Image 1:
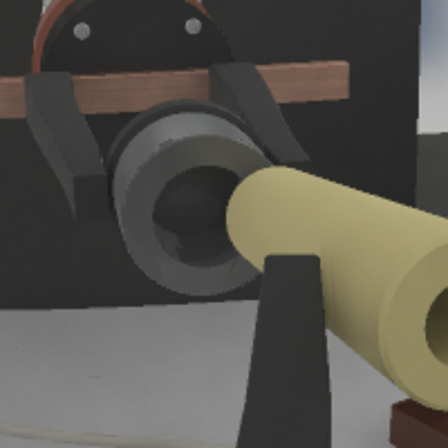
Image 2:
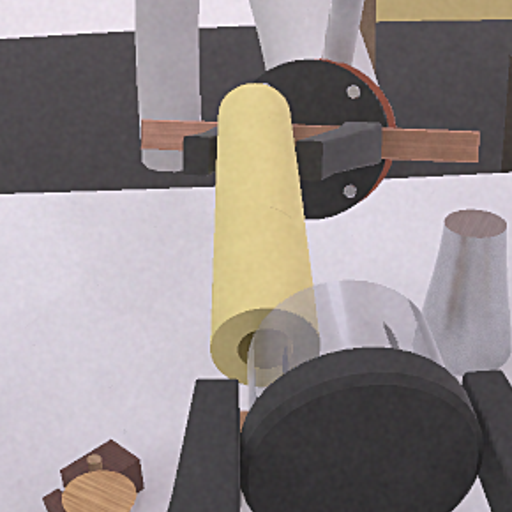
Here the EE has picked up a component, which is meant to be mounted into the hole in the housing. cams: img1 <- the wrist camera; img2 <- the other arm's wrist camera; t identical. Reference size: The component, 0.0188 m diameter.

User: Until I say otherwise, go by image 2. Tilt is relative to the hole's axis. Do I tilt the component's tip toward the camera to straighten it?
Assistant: Yes.
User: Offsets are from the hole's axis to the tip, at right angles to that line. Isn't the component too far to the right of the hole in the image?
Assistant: No
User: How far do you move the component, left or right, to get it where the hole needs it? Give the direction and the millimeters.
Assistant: 12.4 mm right
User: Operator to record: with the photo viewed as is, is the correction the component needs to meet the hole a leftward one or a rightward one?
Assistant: Rightward
